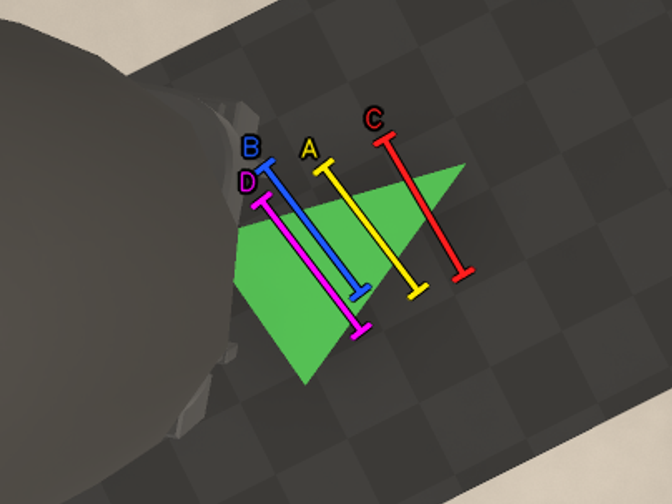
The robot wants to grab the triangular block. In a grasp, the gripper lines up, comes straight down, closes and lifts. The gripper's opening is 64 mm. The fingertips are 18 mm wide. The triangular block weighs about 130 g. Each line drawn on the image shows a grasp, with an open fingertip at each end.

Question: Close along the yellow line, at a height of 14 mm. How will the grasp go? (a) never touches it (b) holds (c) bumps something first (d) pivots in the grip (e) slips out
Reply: b
